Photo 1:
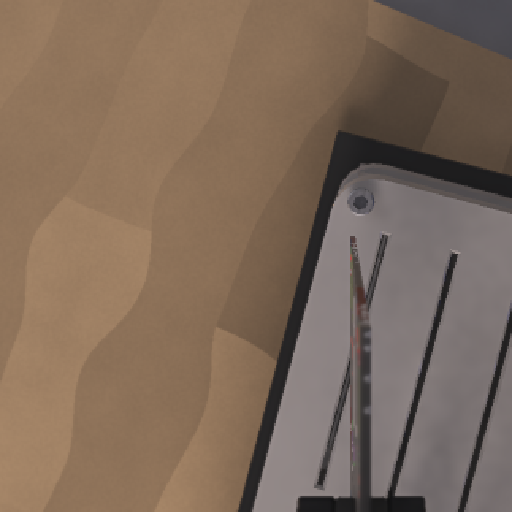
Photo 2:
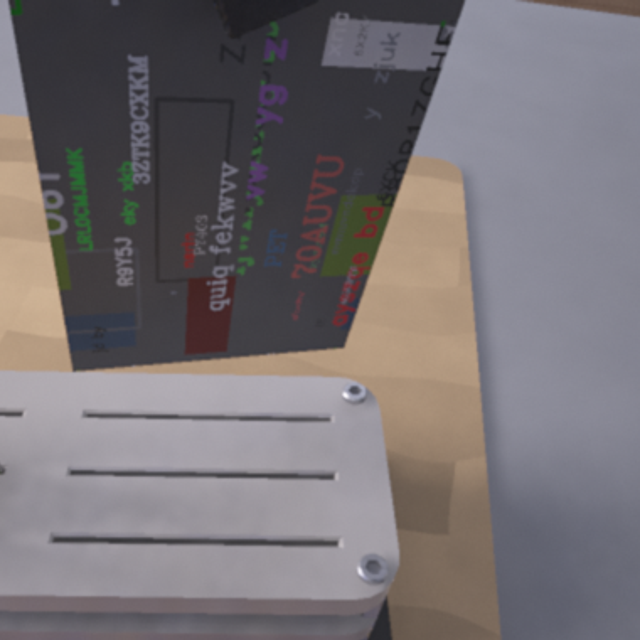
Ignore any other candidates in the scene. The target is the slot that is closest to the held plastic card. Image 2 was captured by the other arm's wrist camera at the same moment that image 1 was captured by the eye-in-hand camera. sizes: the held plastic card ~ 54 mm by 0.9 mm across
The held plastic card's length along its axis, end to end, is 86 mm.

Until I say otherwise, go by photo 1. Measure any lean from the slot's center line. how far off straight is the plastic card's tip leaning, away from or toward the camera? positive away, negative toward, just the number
+7°
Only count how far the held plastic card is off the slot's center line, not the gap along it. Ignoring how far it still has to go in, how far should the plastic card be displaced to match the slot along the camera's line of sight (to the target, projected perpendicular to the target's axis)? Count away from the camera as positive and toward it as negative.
+2.6 mm
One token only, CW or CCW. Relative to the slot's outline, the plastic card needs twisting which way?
CW
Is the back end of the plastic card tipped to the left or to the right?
right
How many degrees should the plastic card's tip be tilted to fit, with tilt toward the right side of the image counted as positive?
2°
